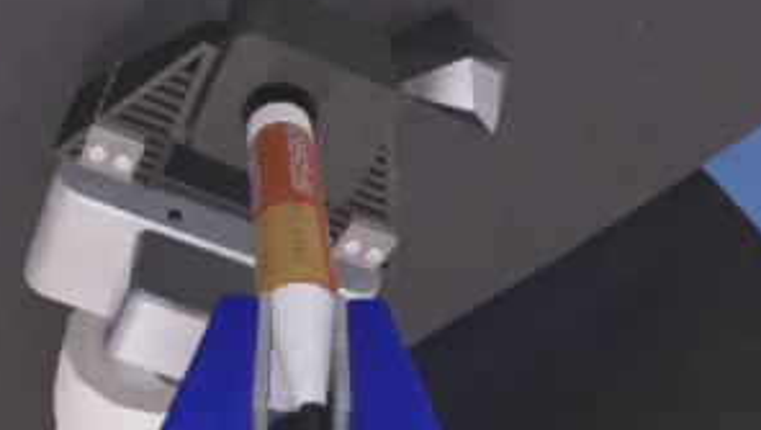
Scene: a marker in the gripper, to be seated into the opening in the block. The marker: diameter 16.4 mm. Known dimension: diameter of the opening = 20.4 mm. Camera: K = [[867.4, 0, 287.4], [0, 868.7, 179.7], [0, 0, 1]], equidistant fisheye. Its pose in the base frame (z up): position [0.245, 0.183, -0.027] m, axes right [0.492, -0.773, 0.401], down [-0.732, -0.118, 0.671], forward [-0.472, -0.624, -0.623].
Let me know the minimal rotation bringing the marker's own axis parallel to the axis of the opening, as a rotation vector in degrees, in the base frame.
[-3, -1, 1]
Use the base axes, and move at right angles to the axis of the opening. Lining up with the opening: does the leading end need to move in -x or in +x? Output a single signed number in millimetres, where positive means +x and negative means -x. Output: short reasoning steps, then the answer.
Move right ≈ 0.0 mm, along [0.48, -0.78, 0.40]
Move away from the camera ≈ 2.3 mm, along [-0.87, -0.43, 0.22]
x: 0.0 × 0.48 + 2.3 × -0.87 = -2.0 mm
Answer: -2.0
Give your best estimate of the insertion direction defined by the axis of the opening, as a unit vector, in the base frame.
[0.00, -0.45, -0.89]
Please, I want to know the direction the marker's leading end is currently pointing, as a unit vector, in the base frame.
[-0.03, -0.41, -0.91]
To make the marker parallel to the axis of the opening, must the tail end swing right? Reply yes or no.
no
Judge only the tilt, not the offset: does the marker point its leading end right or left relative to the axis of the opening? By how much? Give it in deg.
left, 3 degrees
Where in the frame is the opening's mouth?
(278, 117)
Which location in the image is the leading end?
(278, 128)
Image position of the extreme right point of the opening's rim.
(316, 118)
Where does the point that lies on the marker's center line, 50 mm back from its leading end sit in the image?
(292, 244)
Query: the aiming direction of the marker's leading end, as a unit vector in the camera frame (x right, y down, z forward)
[-0.06, -0.54, 0.84]
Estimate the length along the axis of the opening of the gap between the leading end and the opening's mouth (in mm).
9.9 mm
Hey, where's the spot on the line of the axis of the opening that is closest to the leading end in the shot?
(278, 136)
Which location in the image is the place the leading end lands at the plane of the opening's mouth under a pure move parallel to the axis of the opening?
(278, 110)
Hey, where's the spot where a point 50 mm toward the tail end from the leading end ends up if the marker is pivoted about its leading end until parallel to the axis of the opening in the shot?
(278, 244)
